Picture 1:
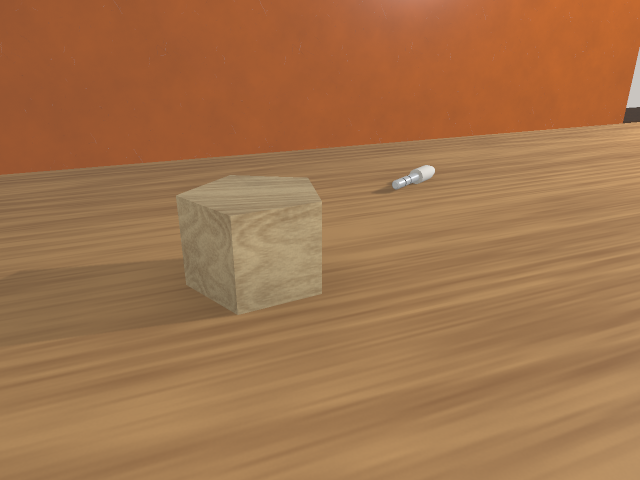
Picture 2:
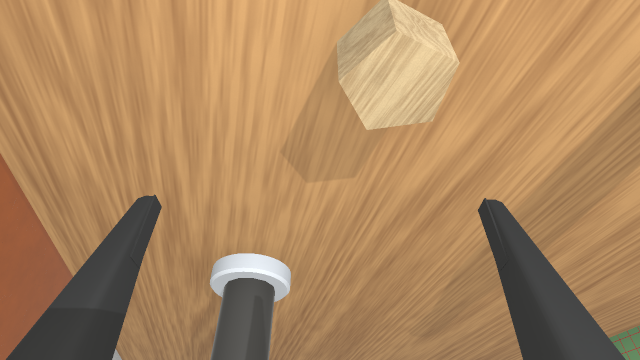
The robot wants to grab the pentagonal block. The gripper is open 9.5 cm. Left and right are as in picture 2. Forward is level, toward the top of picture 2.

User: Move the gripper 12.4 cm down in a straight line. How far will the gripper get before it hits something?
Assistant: About 9.4 cm
